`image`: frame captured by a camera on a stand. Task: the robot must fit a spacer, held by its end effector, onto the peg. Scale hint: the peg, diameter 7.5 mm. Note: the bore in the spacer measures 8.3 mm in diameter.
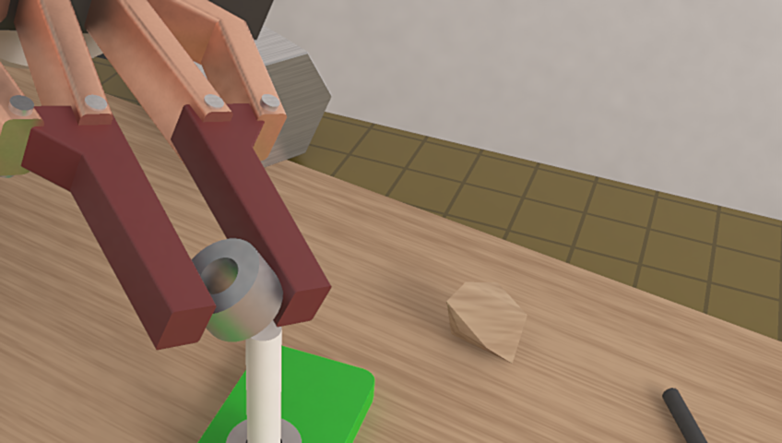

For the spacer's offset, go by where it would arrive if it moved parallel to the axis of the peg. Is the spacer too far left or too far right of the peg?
left
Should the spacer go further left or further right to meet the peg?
right
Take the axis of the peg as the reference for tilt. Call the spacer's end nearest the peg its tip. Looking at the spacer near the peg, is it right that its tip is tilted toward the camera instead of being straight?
No
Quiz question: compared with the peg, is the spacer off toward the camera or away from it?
Toward it
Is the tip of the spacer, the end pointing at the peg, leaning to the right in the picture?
Yes
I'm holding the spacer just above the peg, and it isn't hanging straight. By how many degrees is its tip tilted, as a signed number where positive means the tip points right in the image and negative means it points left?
26°
